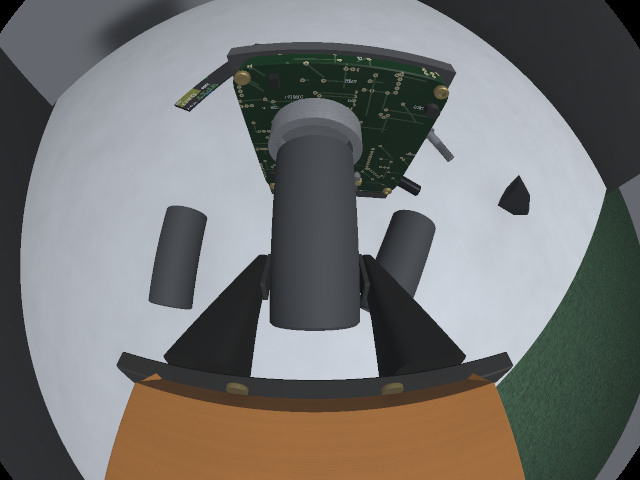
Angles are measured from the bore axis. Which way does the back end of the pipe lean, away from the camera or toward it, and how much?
Away from the camera, 3.3 degrees.

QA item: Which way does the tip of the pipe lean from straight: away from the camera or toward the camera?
The tip leans 3.3° toward the camera.

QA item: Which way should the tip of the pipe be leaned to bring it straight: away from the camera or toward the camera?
The tip should be leaned 3.3° away from the camera.

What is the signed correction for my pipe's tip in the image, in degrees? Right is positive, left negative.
2.3°

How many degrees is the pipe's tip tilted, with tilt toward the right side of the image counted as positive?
-2.3°

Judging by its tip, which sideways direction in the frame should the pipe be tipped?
Right
